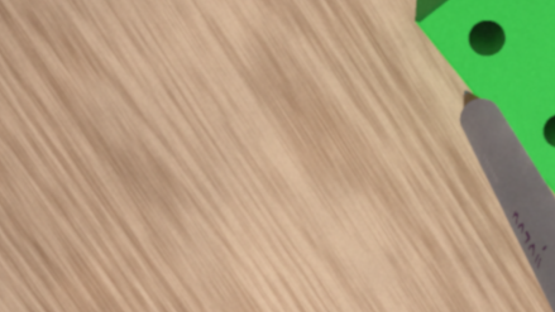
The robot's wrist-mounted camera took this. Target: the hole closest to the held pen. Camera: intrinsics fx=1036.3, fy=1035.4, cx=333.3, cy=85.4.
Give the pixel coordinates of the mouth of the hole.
(486, 38)
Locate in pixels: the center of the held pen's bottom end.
(465, 92)
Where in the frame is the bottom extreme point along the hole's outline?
(486, 56)
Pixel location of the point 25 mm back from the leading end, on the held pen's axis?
(486, 129)
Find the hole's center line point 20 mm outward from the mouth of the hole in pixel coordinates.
(491, 54)
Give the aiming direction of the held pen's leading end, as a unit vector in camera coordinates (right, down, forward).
[-0.05, -0.30, 0.95]
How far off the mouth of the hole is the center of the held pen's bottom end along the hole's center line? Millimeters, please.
Can't tell exactly when looking along the axis: roughly 9 to 37 mm. A look from the side would settle it.
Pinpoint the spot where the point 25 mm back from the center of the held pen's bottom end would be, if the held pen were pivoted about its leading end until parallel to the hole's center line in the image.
(470, 120)
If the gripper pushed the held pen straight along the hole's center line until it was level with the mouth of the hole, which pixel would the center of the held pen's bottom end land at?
(461, 63)
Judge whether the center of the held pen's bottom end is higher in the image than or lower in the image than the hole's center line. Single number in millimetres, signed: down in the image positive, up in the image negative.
+6.7
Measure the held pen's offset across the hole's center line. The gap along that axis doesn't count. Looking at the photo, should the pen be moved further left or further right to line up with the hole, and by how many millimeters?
Further right, 6.2 mm
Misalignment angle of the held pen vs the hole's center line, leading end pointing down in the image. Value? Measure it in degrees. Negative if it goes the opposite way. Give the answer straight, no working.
-4
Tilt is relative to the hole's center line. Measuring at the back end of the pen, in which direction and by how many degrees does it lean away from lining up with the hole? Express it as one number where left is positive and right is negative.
-8°
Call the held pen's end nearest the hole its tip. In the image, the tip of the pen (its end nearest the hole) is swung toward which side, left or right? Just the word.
left
